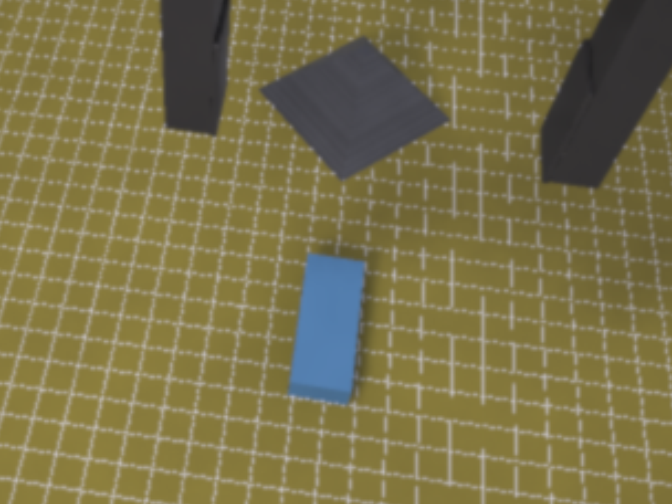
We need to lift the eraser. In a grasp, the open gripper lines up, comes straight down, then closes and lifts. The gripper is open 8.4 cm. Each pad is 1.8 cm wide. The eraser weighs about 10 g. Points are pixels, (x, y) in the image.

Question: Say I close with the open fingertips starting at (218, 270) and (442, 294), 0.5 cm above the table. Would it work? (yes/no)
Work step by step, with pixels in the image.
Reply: Way in: clear.
The fingers overlap it by 0.6 cm from their tips.
Width at the pads: 2.1 cm
Once gripped, the pads press on it head-on.
Weight: about 10 g
Center of mass: (327, 326), 2.0 cm horizontally from the middle of where it's gripped
The pads can hold that.
Answer: yes
